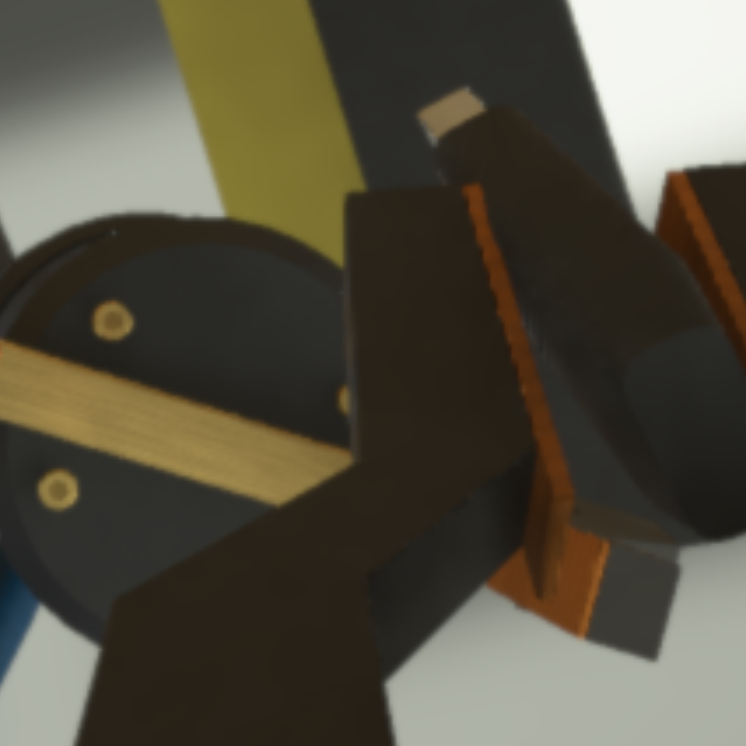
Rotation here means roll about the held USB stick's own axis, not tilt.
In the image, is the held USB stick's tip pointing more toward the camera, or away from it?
Away
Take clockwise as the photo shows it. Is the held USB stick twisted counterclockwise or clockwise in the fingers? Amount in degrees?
25° counterclockwise
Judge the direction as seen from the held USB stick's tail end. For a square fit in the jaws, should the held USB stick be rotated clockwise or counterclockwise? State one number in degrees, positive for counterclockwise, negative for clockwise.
-25
